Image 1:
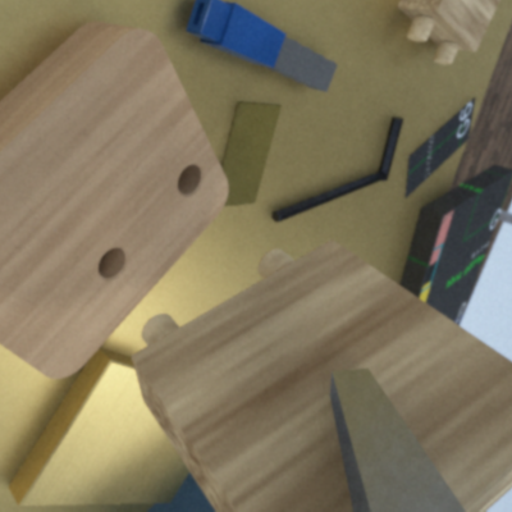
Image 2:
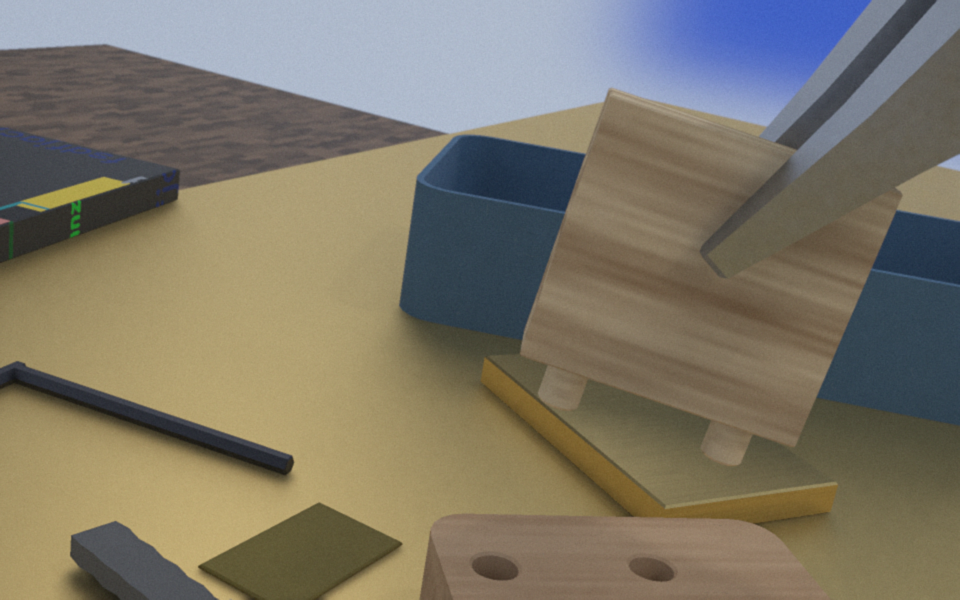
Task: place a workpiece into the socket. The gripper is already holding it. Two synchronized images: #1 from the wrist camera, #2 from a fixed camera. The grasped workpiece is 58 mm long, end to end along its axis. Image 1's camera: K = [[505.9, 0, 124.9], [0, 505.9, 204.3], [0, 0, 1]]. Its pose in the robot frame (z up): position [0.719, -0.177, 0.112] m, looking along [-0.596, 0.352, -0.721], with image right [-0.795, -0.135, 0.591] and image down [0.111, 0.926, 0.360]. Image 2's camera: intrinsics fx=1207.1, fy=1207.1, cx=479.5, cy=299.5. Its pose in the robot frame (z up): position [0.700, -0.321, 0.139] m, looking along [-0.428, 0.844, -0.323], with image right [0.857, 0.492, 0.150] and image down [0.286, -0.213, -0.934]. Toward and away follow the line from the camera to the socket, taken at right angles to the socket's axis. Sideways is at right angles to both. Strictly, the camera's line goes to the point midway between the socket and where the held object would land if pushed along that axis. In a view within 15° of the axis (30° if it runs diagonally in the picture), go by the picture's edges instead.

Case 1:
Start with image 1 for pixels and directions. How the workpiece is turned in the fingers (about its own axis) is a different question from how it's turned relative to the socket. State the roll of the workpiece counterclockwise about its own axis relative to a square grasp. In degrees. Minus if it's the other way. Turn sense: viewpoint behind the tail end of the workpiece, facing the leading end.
-2

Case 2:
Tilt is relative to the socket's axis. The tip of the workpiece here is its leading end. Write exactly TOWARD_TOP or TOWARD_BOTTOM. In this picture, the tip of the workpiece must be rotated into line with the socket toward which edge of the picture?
TOWARD_BOTTOM

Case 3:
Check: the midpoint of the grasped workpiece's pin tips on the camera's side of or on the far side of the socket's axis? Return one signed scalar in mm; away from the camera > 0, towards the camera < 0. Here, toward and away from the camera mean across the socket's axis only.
-2

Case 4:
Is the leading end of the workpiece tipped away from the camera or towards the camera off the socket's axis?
away

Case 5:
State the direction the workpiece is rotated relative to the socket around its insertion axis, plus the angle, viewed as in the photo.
clockwise, 19°

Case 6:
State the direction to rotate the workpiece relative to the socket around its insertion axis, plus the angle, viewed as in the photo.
counterclockwise, 19°
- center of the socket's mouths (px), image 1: (153, 221)
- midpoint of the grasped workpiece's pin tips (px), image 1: (214, 292)
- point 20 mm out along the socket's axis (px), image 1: (204, 252)
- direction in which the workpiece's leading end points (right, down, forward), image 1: [-0.47, -0.48, 0.74]
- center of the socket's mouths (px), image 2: (575, 566)
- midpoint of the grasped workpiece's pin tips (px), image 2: (638, 429)
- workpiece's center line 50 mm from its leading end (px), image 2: (734, 180)
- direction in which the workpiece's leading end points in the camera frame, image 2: [-0.31, 0.91, 0.27]
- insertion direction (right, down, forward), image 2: [-0.15, 0.93, 0.32]
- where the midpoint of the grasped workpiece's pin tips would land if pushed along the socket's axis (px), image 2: (608, 566)
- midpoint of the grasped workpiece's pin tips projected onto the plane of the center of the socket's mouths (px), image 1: (136, 239)

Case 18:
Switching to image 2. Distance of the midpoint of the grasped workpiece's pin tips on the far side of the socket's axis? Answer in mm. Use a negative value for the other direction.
+3

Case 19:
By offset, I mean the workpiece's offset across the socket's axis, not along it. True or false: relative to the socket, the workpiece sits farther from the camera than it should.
True
